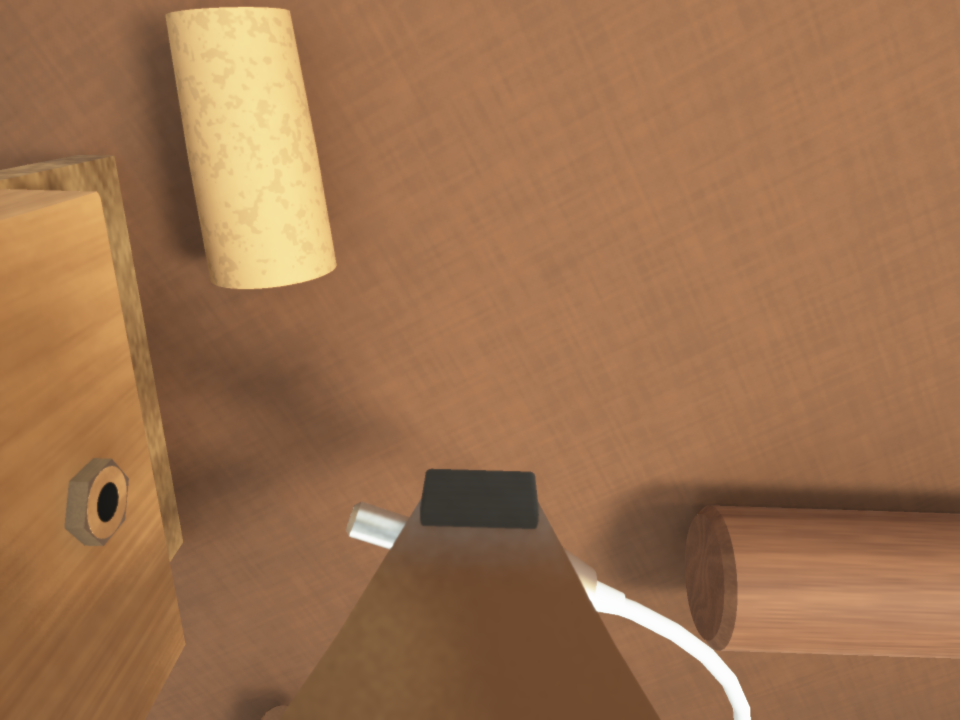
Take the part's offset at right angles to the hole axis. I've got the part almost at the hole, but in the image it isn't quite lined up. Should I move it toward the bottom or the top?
top

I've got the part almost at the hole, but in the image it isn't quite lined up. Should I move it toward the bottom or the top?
top

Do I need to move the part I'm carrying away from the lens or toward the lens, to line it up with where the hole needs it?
I need to move it toward the lens.

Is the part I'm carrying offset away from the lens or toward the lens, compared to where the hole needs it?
It's offset away from the lens.

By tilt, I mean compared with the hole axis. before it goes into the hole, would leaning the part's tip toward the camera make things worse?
yes

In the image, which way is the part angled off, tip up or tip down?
Tip up

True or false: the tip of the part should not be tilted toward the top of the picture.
True
